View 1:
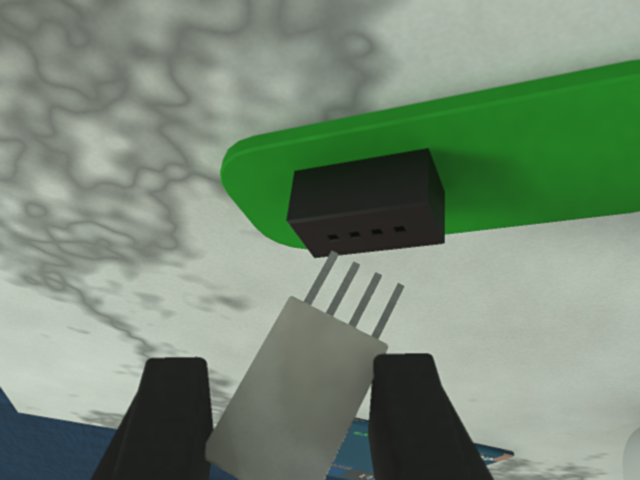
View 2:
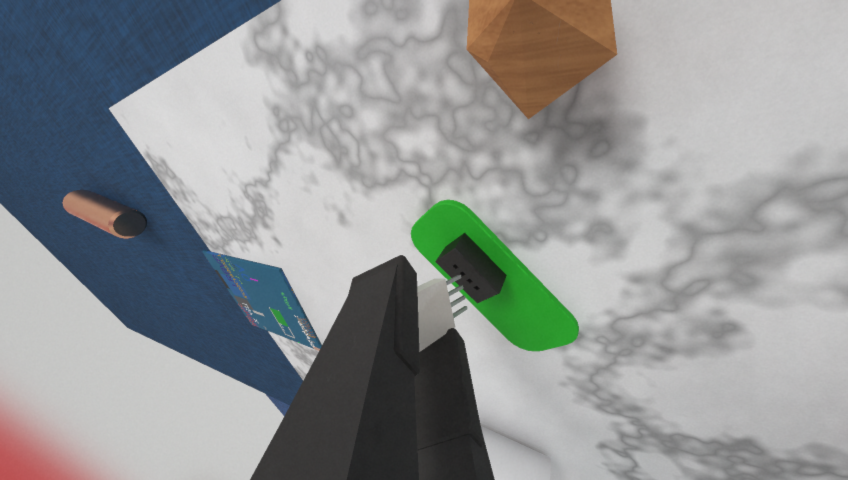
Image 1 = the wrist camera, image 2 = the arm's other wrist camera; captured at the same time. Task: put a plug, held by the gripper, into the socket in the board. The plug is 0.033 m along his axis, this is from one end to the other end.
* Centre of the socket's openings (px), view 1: (365, 234)
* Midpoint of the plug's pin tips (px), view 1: (367, 269)
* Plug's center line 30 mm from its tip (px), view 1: (263, 466)
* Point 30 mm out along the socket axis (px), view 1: (349, 435)
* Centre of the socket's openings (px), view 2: (466, 277)
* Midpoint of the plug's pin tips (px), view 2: (462, 292)
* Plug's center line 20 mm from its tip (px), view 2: (420, 316)
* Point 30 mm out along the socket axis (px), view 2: (428, 348)
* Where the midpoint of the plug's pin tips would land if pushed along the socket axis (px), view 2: (469, 279)
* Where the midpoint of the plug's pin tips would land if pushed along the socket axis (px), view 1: (370, 230)
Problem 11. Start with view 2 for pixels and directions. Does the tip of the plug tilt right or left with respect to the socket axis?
Right
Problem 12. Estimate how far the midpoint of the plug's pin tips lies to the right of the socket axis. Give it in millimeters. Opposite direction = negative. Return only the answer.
1.2
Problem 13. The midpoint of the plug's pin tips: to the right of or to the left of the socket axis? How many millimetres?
Right, 1.2 mm
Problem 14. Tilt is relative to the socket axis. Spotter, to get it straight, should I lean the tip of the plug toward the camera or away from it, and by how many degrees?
Toward the camera, 10°
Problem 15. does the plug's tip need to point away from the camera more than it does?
no
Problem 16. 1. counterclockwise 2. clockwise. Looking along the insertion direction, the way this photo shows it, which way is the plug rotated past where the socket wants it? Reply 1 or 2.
2
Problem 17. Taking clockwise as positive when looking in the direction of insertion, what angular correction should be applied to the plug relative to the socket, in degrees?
-24°
